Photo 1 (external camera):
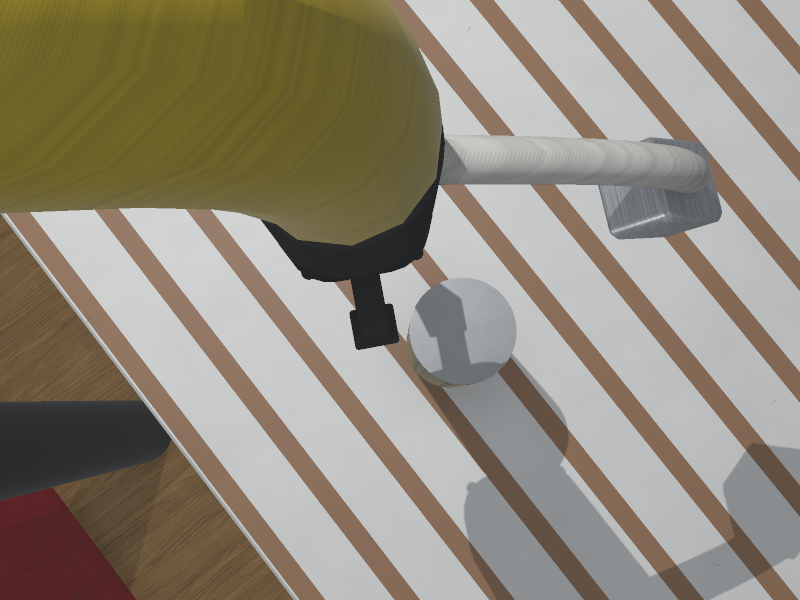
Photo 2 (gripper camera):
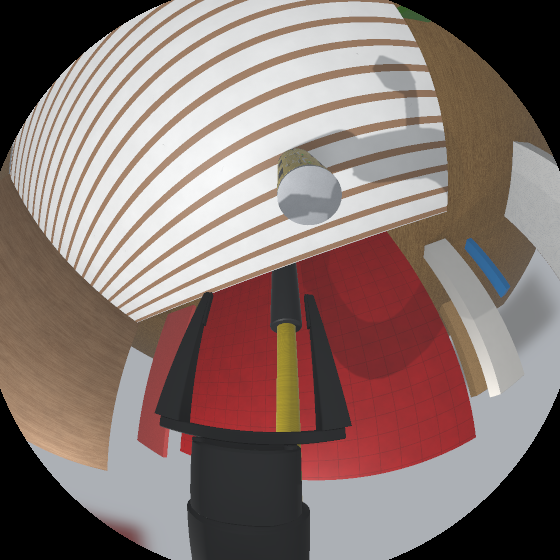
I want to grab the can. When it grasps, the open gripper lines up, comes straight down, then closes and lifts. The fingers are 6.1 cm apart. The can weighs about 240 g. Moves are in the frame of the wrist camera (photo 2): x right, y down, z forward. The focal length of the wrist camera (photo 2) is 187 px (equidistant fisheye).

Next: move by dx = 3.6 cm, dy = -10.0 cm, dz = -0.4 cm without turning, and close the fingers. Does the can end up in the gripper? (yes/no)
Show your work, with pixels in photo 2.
Open fingertips: (267, 157) and (347, 164)
Their height above the table: 13.1 cm
Way in: clear.
Between the pads: nothing. They close 0.3 cm to the side of it.
Answer: no
